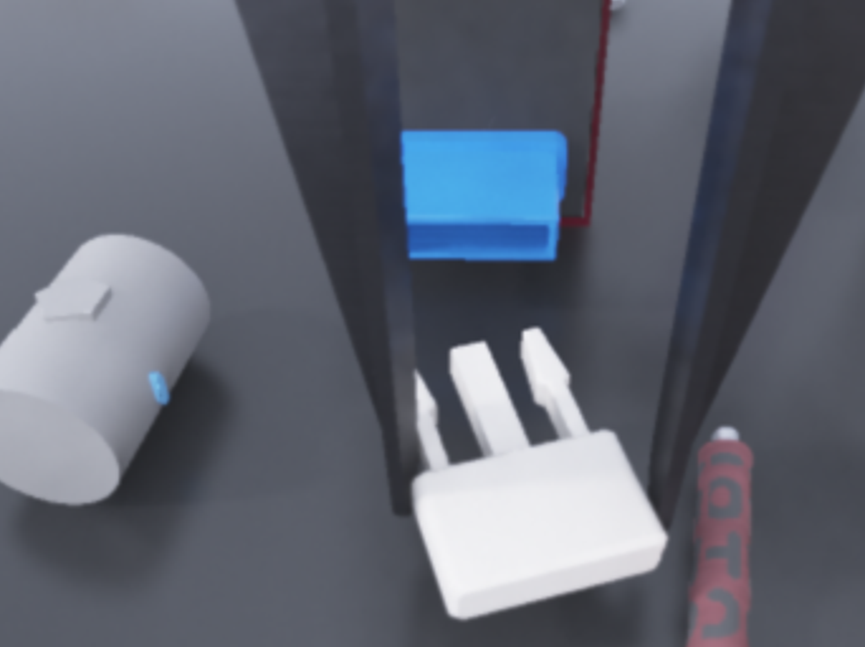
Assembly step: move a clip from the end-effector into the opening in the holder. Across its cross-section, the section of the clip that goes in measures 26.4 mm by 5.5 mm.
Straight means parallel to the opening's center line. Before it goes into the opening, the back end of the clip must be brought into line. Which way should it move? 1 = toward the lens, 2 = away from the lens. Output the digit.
1

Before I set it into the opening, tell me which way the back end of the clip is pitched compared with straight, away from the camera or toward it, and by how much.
Away from the camera by 6°

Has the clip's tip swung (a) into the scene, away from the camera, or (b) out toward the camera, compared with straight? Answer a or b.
b

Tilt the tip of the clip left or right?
Right

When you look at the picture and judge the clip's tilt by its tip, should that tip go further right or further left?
The tip should go further right.
